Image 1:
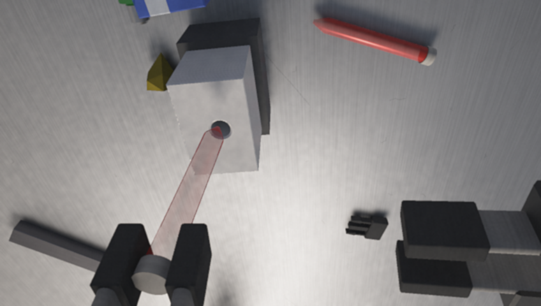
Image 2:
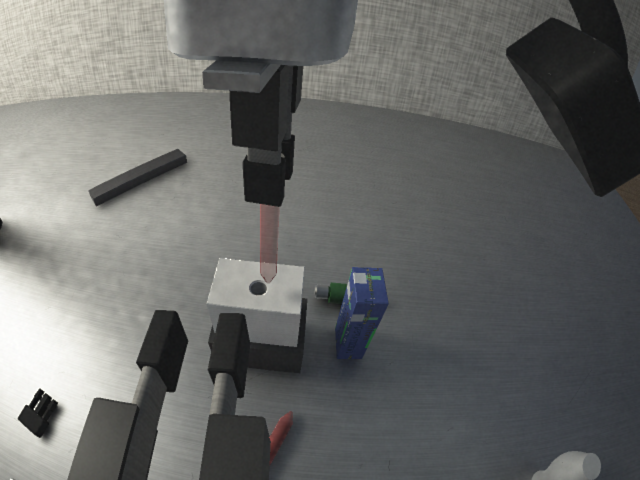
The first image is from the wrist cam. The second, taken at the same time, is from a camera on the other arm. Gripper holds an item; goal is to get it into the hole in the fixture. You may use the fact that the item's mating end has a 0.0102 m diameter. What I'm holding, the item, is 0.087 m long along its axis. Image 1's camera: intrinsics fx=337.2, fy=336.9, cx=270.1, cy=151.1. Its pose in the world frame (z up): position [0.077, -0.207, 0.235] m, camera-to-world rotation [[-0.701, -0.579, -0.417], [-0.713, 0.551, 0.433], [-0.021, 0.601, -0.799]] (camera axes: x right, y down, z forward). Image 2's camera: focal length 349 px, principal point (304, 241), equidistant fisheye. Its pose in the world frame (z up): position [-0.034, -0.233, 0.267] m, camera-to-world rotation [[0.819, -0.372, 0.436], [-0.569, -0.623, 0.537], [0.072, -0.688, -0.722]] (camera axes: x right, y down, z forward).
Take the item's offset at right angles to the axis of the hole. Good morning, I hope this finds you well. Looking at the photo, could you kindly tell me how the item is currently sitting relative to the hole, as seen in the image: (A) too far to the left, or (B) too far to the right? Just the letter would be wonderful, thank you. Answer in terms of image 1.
A
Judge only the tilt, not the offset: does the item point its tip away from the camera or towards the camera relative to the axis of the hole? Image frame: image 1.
Towards
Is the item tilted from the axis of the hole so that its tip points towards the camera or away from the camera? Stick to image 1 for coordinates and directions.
Towards
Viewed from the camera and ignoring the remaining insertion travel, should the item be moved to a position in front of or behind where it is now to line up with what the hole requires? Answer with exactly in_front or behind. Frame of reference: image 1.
behind
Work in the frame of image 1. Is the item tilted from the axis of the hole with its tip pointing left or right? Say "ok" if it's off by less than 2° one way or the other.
Right
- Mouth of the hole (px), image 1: (220, 129)
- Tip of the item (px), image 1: (217, 128)
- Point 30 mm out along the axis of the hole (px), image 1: (211, 164)
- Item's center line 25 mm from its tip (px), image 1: (204, 158)
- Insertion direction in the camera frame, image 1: [0.02, -0.60, 0.80]
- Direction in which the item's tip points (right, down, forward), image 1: [0.11, -0.60, 0.79]
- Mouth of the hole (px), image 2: (258, 287)
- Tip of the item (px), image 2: (268, 282)
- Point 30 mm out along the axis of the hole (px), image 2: (257, 257)
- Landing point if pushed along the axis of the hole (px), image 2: (268, 290)
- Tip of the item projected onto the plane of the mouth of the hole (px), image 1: (220, 119)
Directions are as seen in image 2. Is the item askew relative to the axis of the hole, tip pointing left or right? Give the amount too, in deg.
1° left
